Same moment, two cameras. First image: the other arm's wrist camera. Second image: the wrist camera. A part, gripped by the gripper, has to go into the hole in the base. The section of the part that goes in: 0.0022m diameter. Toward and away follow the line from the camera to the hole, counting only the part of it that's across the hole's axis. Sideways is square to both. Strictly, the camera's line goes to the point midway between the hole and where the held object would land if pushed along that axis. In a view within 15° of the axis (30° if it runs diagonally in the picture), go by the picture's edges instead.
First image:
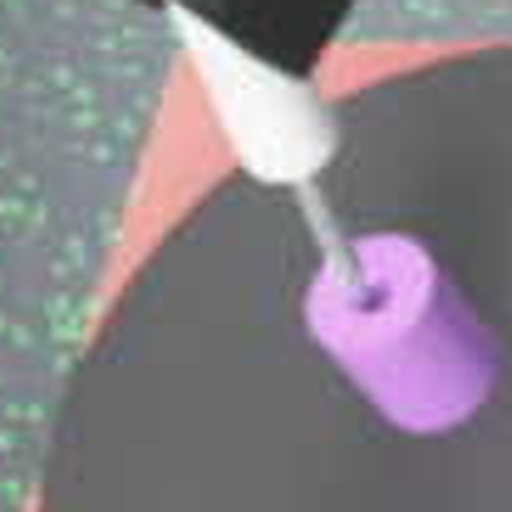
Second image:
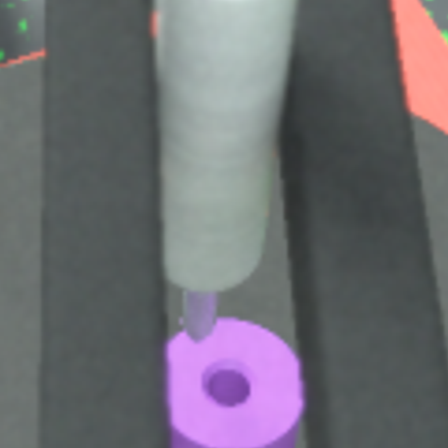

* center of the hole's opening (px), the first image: (369, 293)
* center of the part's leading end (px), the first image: (363, 301)
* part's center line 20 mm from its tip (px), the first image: (275, 108)
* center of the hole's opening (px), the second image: (229, 383)
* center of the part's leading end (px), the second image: (197, 341)
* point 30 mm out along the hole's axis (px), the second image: (271, 104)
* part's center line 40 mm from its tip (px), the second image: (221, 59)
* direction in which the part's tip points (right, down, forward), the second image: [0.01, 0.55, 0.83]
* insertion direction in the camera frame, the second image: [-0.03, 0.70, 0.71]
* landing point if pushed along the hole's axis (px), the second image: (194, 363)
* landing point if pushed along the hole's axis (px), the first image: (379, 320)
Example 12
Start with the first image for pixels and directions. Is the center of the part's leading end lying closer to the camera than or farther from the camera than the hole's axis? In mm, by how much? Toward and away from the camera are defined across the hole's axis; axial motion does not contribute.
closer, 3 mm
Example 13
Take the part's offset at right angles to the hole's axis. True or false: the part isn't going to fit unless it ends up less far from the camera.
False
